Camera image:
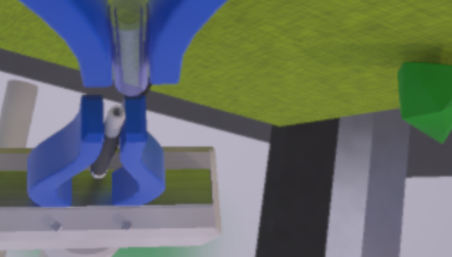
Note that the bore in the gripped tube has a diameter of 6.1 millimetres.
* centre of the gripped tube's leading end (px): (131, 80)
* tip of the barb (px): (117, 111)
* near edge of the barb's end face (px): (114, 118)
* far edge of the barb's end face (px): (119, 105)
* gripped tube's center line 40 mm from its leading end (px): (128, 15)
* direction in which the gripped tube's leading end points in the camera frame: [0.02, 0.35, 0.94]
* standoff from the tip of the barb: 23.3 mm
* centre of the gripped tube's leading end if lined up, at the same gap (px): (125, 86)
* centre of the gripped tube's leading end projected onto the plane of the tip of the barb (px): (122, 106)
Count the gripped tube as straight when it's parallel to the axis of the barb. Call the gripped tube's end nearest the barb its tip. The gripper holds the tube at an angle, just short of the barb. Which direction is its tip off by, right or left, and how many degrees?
Right, 7 degrees
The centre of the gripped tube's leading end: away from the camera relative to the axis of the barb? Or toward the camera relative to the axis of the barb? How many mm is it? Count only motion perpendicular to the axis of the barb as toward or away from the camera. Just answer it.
away, 2.0 mm
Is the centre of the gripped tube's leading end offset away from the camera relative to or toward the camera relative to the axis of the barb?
away
